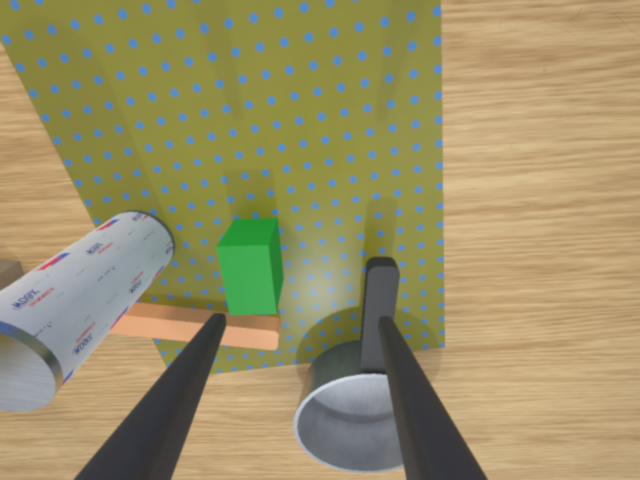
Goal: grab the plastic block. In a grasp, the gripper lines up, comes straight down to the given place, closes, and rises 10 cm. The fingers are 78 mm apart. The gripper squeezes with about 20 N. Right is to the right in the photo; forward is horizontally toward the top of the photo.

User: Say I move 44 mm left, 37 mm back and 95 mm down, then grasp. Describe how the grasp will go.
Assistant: It's held firmly, and lifts cleanly.
